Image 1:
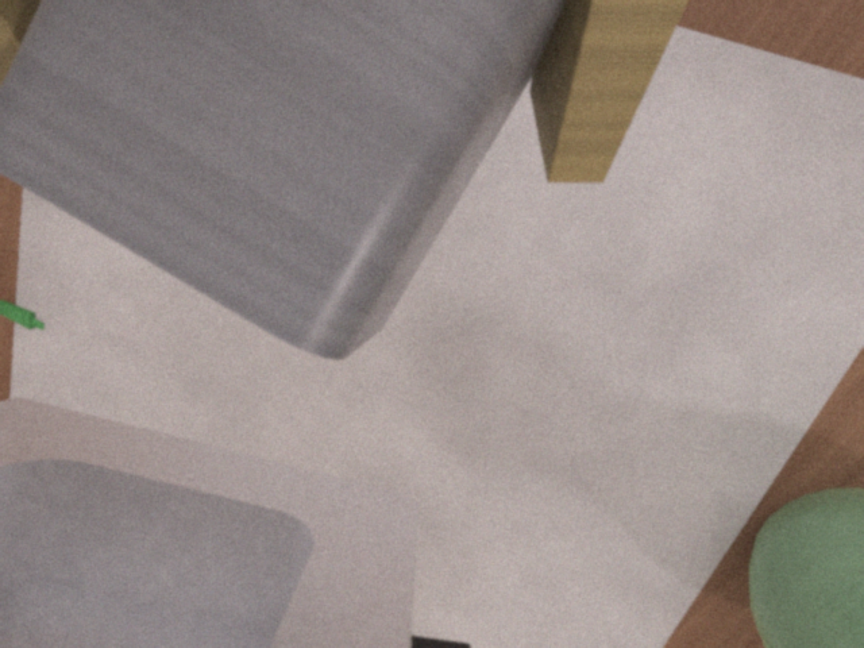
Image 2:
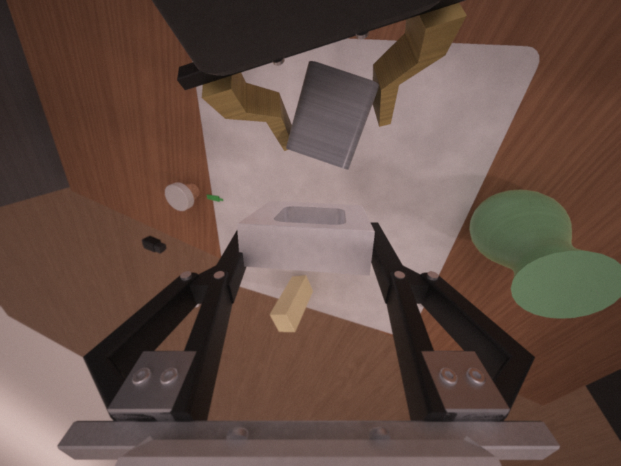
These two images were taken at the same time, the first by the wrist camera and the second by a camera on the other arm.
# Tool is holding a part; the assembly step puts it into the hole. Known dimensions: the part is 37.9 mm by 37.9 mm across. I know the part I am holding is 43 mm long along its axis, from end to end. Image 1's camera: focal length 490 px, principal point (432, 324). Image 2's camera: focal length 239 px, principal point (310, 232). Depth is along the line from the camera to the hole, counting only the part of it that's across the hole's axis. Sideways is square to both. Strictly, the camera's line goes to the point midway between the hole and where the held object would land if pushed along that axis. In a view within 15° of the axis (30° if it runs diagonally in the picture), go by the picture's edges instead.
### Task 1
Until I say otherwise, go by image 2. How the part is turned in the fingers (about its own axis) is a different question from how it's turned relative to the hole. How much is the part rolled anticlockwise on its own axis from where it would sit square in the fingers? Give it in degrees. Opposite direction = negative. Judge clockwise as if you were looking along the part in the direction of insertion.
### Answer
-2
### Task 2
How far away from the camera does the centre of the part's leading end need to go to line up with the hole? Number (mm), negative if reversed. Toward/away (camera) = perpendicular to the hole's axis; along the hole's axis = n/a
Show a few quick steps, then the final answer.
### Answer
Image 2: leading end at (319, 158), hole at (311, 214)
Image 1: leading end at (233, 260), hole at (74, 575)
Let g be the gap along the axis, d the offset away from image 2's camera, and s the offset to the right in image 2
s ≈ 3.6 mm
In image 2 it looks 34.9 mm out along the axis: 0.97 g + 0.24 d = 34.9
In image 1 it looks 9.6 mm across the axis (right is positive): 0.44 d + 0.9 s = 9.6
Solving: g = 32.4 mm, d = 14.5 mm
=> -14.5
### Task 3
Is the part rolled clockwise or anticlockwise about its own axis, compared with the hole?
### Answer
clockwise
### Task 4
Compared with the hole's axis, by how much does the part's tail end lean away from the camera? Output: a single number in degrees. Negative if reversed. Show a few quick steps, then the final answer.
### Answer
If it were straight, the part would be seen about 89° from end-on
It's seen about 87° from end-on
Its tail end leans 89 - 87 = 2° nearer to the camera, so its leading end points further from the camera
=> -2
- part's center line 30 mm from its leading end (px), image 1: (357, 35)
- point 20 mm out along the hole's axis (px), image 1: (114, 377)
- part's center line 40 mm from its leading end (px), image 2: (341, 87)
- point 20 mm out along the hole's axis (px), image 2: (312, 180)
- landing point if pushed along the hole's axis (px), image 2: (317, 209)
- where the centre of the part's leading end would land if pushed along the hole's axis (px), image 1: (178, 508)
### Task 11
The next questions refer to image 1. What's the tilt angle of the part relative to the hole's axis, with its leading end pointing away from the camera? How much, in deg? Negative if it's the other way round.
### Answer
8
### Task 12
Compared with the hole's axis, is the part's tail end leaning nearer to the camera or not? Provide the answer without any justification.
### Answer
yes
